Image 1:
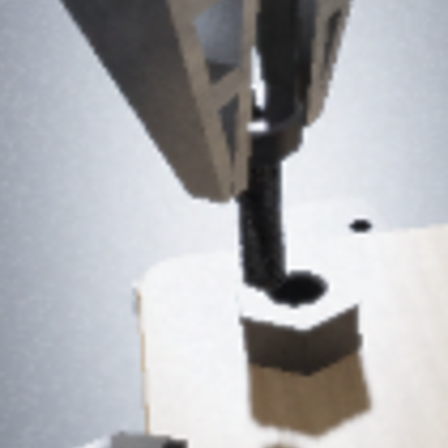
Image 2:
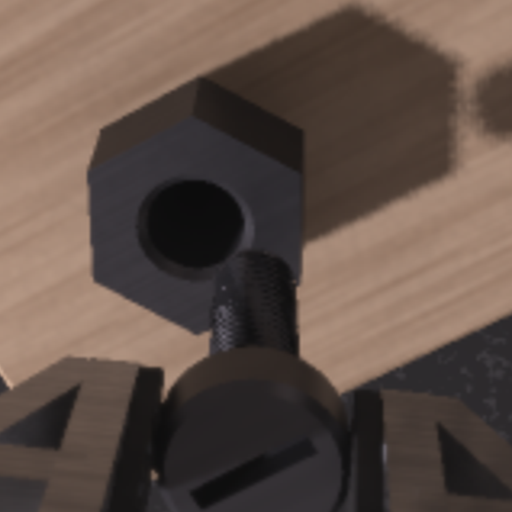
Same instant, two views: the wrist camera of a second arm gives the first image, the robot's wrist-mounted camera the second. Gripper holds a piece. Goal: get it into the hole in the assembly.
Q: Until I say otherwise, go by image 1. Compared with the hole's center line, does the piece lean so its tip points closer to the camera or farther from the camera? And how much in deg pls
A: farther, 4°

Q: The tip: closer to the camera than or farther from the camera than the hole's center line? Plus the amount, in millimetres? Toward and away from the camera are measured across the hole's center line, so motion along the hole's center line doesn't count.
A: closer, 2.5 mm

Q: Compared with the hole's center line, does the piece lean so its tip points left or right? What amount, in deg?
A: left, 1°
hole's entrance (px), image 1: [296, 288]
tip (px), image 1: [264, 278]
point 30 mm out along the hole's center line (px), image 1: [277, 33]
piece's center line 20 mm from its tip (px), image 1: [253, 115]
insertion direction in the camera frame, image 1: [0.04, 0.82, 0.58]
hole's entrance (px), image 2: [194, 228]
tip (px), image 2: [254, 285]
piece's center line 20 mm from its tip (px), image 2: [253, 461]
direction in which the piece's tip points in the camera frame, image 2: [0.08, -0.34, 0.94]
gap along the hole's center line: 3.5 mm
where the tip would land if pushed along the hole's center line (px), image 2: [257, 258]
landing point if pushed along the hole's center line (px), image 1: [266, 304]
